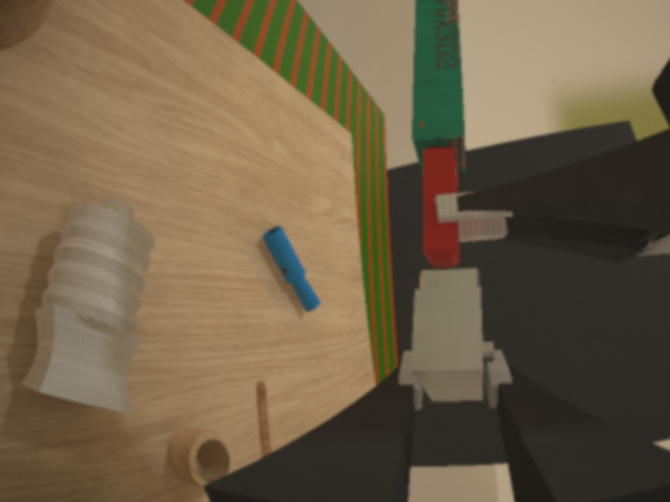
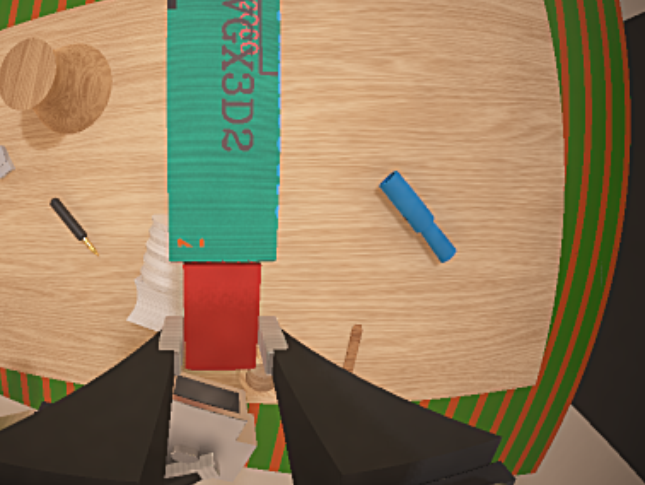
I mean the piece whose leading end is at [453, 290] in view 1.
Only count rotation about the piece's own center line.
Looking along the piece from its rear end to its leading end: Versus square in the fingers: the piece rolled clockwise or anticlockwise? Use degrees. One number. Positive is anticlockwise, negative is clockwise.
5.7
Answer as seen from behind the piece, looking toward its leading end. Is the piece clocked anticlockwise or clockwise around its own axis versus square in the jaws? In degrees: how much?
Anticlockwise, 5.7°
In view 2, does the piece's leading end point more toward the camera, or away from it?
Toward
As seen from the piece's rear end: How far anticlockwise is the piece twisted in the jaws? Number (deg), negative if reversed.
5.7
